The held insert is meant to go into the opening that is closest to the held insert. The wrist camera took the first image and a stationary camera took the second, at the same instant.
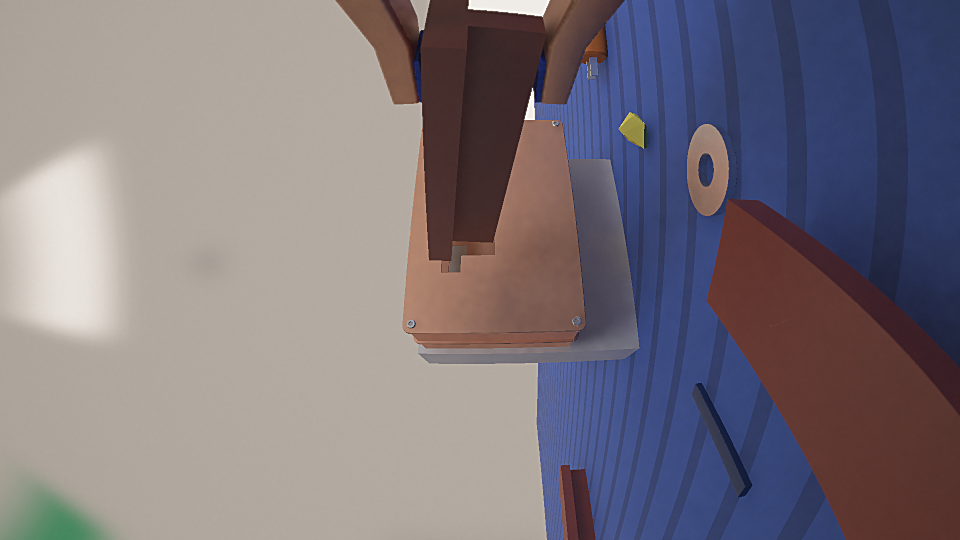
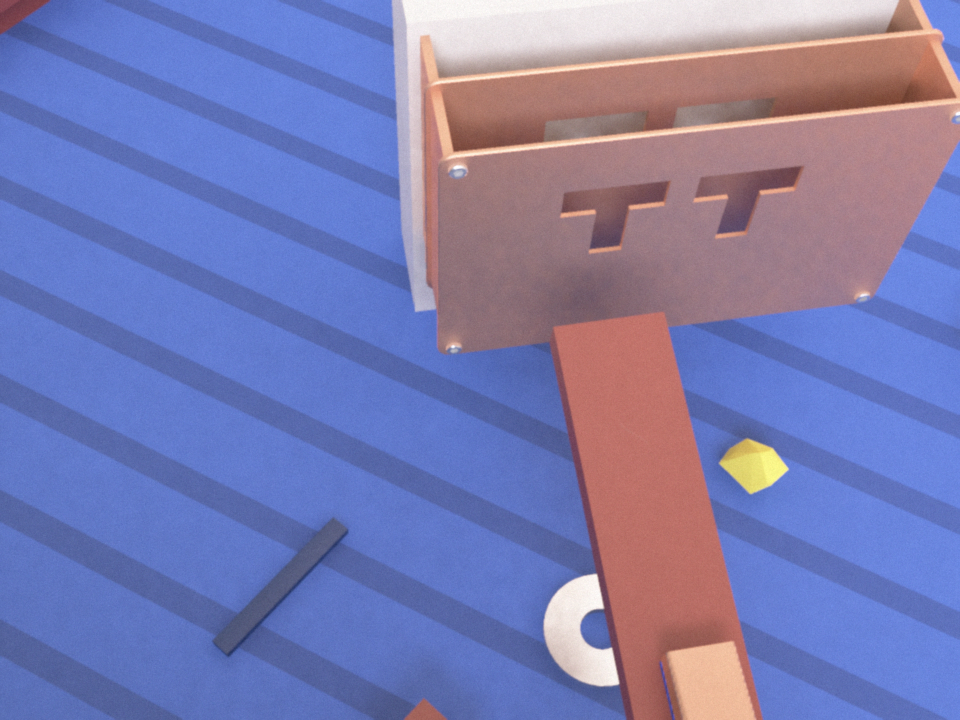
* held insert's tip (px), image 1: (461, 233)
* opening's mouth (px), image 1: (468, 247)
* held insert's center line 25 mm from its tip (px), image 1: (464, 206)
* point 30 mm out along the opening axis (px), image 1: (462, 223)
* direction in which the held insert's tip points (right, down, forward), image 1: [-0.09, 0.40, 0.91]
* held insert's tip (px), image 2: (600, 340)
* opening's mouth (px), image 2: (611, 220)
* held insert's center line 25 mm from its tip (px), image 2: (618, 421)
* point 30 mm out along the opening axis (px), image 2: (633, 300)
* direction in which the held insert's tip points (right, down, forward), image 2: [-0.17, -0.92, 0.35]
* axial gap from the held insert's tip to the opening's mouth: 41.7 mm
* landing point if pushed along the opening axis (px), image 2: (571, 227)
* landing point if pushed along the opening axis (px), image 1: (470, 265)

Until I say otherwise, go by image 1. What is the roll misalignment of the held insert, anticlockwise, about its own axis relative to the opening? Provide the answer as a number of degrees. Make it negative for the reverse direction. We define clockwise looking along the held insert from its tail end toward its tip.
0

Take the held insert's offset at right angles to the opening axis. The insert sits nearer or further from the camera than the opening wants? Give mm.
Nearer, 12.2 mm.

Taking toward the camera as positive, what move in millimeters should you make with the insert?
-12.2 mm

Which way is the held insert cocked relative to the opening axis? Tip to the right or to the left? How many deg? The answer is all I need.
9° left

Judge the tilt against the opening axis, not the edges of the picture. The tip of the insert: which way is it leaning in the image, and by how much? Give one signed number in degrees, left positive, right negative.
9°

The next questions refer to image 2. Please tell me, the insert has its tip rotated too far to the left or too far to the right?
Too far to the right.

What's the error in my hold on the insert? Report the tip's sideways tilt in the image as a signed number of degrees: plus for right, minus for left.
2°
